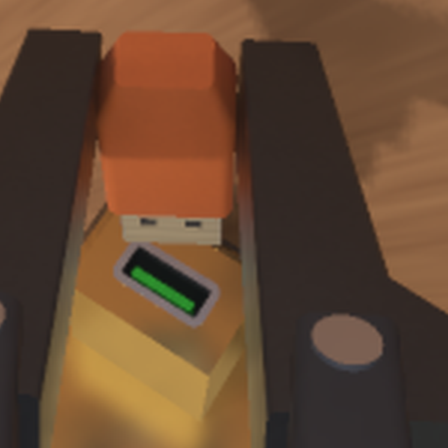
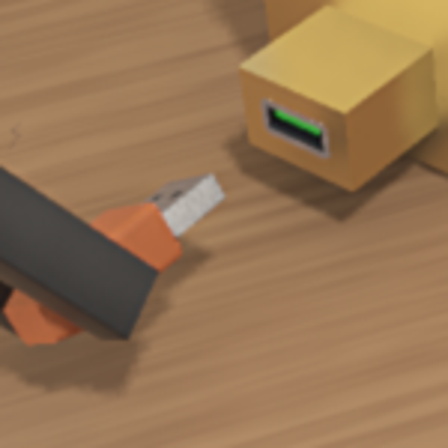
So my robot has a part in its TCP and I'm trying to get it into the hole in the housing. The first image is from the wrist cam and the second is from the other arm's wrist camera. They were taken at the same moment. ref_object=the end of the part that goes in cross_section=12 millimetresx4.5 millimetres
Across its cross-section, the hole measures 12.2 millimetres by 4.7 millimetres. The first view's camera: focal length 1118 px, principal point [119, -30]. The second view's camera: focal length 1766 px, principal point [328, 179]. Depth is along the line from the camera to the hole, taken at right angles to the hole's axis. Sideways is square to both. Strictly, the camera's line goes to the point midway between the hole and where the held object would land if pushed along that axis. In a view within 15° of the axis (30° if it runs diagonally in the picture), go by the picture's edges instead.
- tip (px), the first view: [173, 227]
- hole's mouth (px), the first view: [166, 281]
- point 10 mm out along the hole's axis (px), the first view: [167, 253]
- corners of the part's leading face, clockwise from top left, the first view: [125, 208], [222, 212], [221, 246], [123, 242]
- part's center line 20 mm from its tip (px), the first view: [169, 145]
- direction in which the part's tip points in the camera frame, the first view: [0.06, 0.62, 0.78]
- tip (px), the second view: [197, 189]
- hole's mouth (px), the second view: [295, 128]
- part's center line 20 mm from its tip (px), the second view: [109, 260]
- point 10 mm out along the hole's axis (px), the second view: [253, 159]
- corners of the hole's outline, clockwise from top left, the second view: [266, 104], [321, 129], [324, 153], [269, 127]
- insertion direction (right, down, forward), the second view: [0.66, -0.51, 0.55]
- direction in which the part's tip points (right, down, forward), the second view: [0.61, -0.53, 0.59]
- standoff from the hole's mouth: 21.5 mm
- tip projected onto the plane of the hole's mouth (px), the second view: [289, 121]
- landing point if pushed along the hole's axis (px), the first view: [168, 291]
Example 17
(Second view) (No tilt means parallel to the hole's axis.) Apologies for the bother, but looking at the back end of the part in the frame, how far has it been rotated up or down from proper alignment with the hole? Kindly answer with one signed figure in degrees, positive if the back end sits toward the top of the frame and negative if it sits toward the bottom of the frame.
-3°
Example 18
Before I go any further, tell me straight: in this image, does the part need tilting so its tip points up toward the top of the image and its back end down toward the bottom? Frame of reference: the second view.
No
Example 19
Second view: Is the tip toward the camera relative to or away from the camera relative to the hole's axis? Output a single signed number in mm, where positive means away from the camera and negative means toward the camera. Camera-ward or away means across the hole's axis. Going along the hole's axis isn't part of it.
0.1
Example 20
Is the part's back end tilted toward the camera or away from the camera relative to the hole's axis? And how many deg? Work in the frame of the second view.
2 degrees toward
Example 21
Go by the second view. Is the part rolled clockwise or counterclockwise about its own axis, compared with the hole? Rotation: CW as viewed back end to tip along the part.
counterclockwise
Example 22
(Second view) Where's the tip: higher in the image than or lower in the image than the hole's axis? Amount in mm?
1.4 mm higher
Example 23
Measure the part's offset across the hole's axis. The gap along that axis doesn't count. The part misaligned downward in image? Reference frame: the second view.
No
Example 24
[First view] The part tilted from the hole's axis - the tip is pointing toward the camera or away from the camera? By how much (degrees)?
2 degrees toward
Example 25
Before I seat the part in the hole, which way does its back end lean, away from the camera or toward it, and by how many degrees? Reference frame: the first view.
Away from the camera, by 2 degrees.
